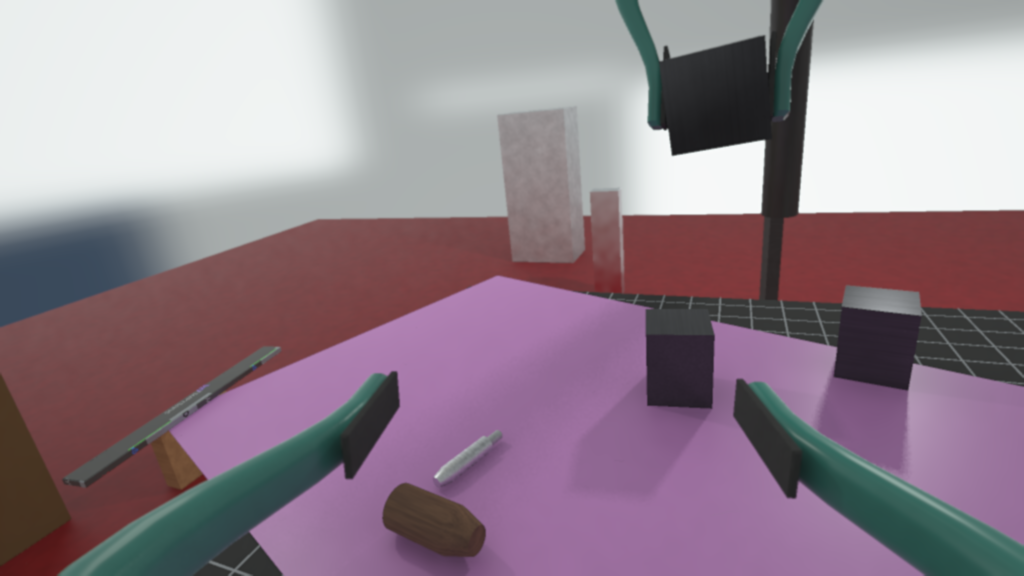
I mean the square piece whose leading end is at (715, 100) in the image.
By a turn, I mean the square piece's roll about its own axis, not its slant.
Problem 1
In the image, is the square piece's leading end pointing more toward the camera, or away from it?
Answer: toward

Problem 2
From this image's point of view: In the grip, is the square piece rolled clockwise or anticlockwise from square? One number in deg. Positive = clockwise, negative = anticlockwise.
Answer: -7

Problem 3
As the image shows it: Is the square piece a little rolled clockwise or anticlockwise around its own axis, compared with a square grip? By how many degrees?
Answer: 7° anticlockwise
